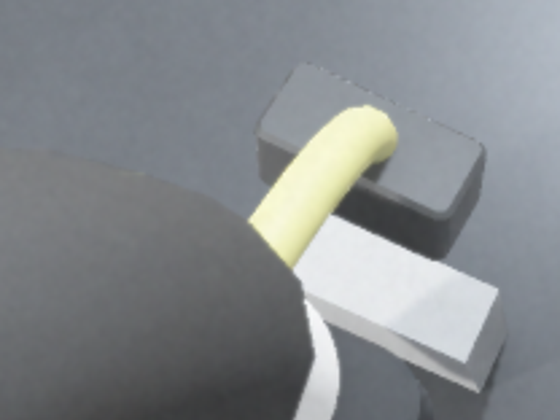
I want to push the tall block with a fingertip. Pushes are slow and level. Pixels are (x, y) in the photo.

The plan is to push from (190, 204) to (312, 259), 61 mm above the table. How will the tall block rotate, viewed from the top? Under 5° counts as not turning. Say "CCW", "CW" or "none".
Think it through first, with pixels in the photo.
In the photo, it goes mostly right.
The center of mass is at (394, 303). Projected to the push's height, it's at (387, 291).
The push's line passes through the center of mass.
Pushing right, through the center of mass, slides it with almost no turn.
Answer: none
